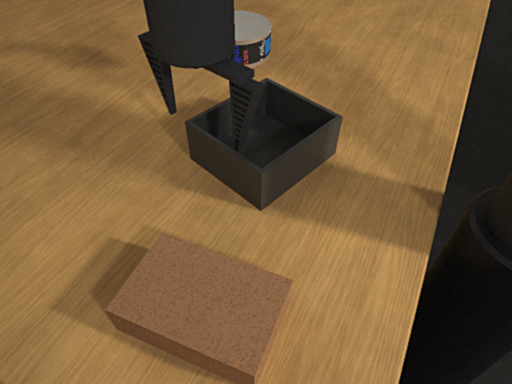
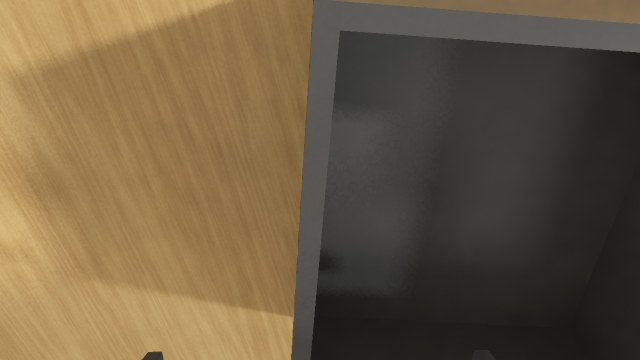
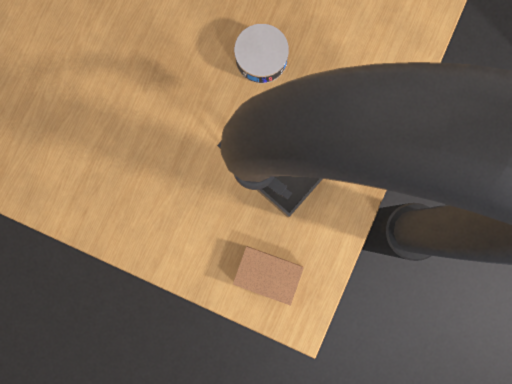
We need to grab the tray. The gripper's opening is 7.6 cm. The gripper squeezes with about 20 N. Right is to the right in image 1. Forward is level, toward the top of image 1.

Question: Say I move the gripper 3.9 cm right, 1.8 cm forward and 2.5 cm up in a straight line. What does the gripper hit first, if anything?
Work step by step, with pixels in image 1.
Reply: Path of the gripper's tip: [203, 130] to [249, 94]
Height above the table: 2.8 cm to 5.3 cm
Nothing is in the way.
Answer: Nothing
